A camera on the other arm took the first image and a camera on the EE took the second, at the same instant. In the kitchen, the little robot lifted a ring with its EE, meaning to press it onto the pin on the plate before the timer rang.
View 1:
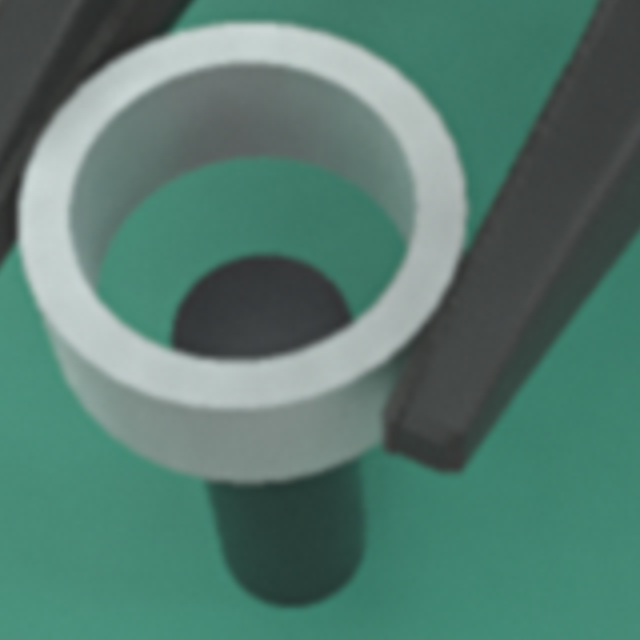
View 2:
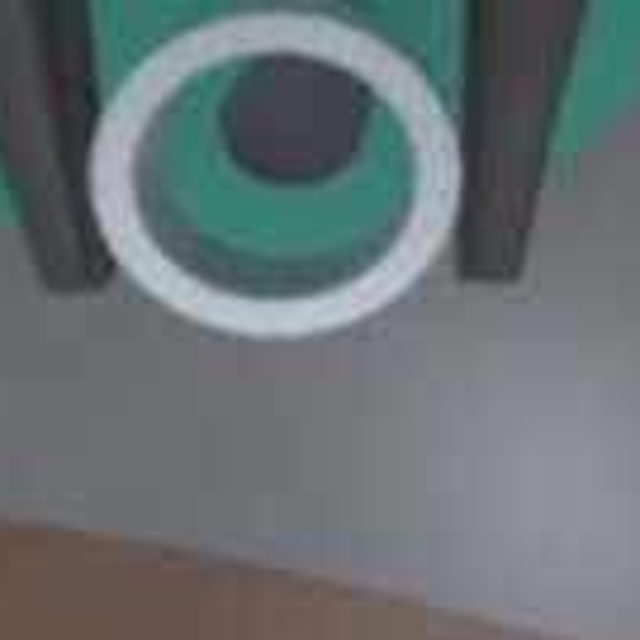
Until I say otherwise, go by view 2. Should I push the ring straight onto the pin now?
Yes. It's lined up and straight, so push it straight on.
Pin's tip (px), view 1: (262, 333)
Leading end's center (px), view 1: (256, 293)
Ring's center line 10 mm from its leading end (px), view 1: (245, 218)
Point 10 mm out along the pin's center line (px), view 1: (252, 265)
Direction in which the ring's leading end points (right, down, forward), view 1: [-0.01, 0.46, 0.89]
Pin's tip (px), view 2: (291, 124)
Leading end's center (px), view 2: (288, 147)
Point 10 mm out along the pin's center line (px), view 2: (279, 148)
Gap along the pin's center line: 7.3 mm
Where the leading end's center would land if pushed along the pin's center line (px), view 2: (296, 129)
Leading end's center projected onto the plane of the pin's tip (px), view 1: (264, 342)
